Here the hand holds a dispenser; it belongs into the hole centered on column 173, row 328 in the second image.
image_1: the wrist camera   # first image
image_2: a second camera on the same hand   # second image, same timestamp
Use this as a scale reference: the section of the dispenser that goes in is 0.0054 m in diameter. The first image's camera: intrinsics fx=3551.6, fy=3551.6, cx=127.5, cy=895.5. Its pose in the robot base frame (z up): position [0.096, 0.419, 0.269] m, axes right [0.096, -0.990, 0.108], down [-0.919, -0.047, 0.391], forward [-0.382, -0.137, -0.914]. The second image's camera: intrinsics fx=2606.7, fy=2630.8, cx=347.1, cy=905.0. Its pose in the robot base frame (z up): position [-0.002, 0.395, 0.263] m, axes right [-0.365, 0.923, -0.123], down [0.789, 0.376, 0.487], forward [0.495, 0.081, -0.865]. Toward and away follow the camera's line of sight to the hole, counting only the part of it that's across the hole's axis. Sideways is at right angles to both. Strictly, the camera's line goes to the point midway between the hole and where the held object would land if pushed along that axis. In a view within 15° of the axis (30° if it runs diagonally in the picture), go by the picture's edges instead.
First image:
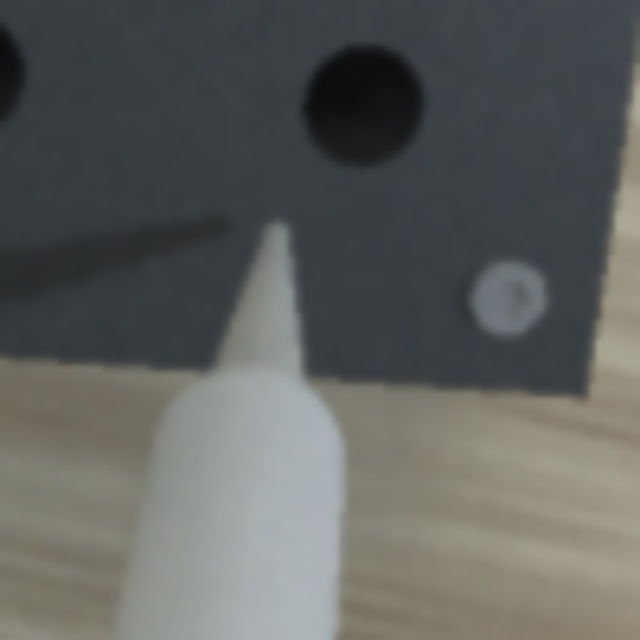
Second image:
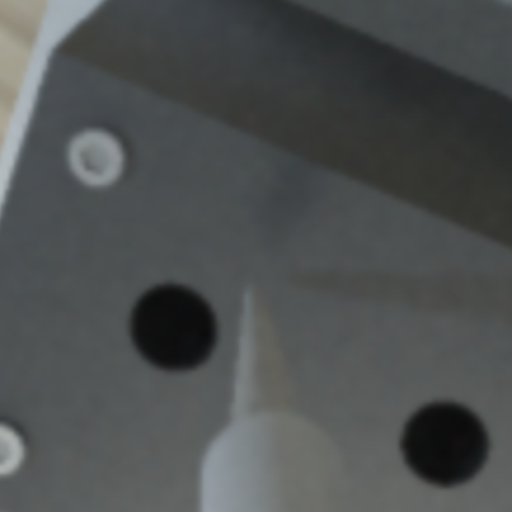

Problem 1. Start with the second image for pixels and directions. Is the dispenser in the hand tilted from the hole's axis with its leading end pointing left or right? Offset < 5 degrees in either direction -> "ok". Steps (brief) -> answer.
Leading end at [253, 291]
30 mm back along its center line: [268, 438]
If it were straight, that would be at [176, 434]
The difference has a component of 81.3 px right
At about 16.75 px/mm, that's 81.3 / 16.75 = 4.9 mm
Its rear end leans asin(4.9 / 30) = 9° that way, so its leading end points left
=> left
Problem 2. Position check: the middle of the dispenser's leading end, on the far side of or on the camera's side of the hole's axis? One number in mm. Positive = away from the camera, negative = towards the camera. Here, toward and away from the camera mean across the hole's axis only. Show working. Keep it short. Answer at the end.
The second image: leading end at [253, 291], hole at [173, 328]
The first image: leading end at [276, 232], hole at [363, 106]
Let g be the gap along the axis, d the offset away from the second image's camera, and s the offset to the right in the second image
s ≈ 3.6 mm
In the second image it looks -5.1 mm out along the axis: 0.34 g + 0.94 d - 0.03 s = -5.1
In the first image it looks 1.7 mm out along the axis: 0.25 g - 0.53 d - 0.81 s = 1.7
Solving: g = 4.1 mm, d = -6.8 mm
=> -6.8
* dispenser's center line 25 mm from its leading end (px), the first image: [258, 375]
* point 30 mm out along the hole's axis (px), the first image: [474, 229]
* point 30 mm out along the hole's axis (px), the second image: [87, 471]
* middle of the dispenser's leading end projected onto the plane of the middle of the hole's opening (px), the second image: [262, 275]
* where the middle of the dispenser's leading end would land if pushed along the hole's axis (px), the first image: [265, 215]
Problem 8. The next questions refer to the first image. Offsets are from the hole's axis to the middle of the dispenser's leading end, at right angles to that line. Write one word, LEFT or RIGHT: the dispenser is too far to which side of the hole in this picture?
LEFT
